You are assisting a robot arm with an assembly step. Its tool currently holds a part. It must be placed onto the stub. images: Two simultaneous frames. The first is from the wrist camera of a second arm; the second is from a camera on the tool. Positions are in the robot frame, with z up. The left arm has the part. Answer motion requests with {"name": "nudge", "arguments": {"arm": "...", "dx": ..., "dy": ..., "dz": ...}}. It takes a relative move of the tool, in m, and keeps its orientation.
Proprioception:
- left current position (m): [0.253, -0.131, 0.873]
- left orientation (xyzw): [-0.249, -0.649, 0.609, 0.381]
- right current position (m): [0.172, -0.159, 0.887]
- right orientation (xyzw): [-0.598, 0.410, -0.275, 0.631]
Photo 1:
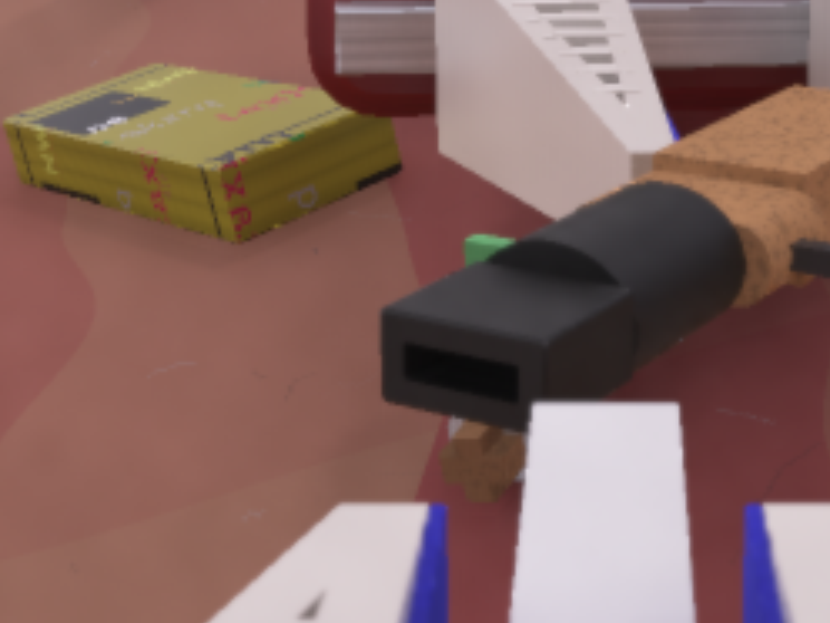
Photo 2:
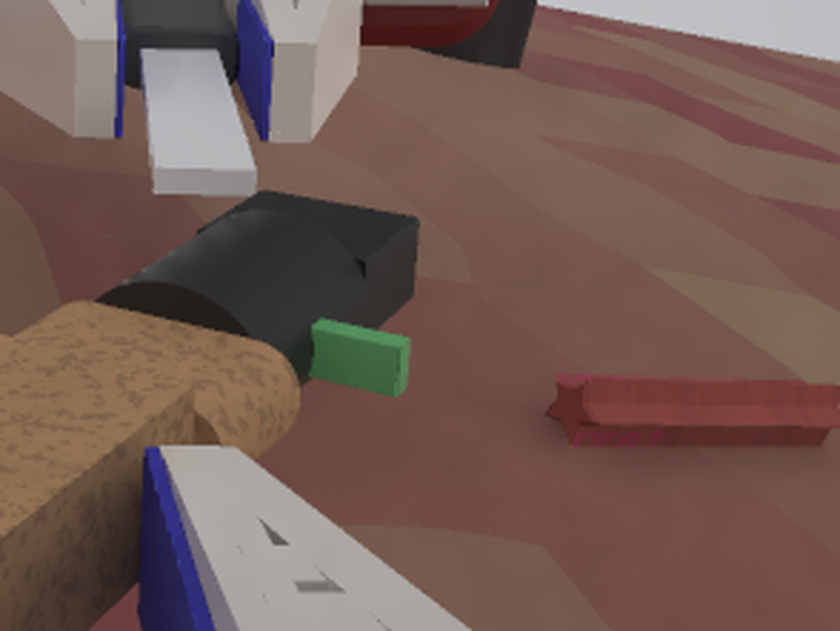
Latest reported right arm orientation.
[-0.598, 0.410, -0.275, 0.631]
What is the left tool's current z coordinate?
0.873 m
